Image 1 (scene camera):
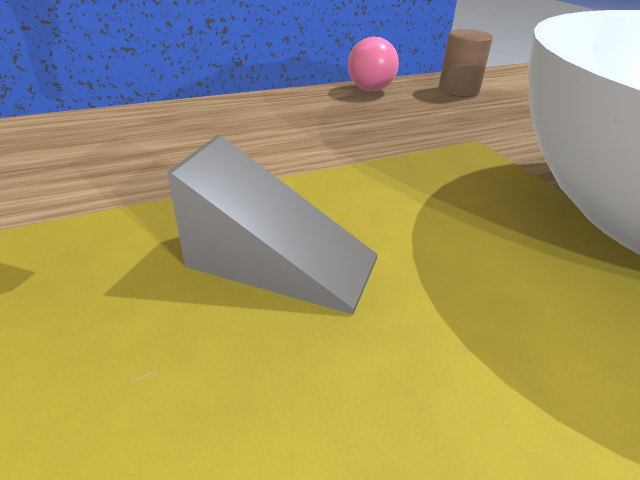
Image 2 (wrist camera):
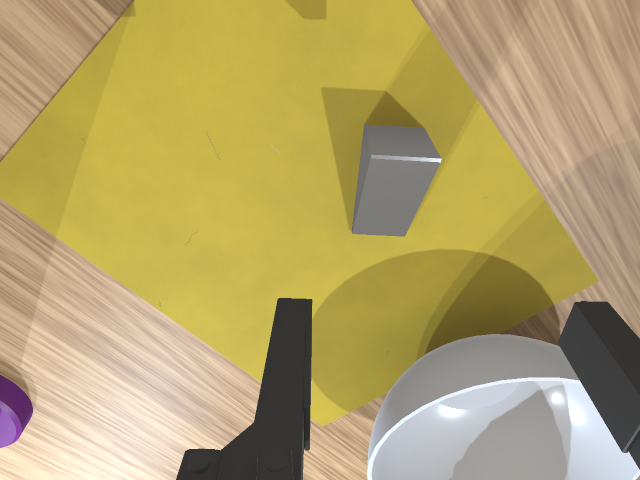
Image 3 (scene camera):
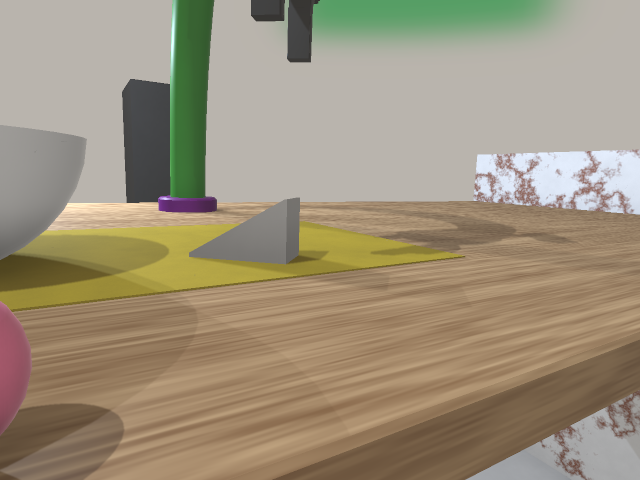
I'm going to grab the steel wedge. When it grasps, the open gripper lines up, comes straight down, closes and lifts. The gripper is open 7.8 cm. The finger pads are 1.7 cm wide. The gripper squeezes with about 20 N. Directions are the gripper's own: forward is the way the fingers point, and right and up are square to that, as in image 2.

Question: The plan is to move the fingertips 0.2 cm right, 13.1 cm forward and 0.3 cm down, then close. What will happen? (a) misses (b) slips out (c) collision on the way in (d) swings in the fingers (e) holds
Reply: e

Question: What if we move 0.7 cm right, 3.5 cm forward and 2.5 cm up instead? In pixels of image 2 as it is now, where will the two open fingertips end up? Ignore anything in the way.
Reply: [334, 192] and [561, 195]

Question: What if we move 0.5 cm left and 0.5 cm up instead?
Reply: [295, 307] and [554, 309]

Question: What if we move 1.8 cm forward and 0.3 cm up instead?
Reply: [313, 275] and [544, 278]
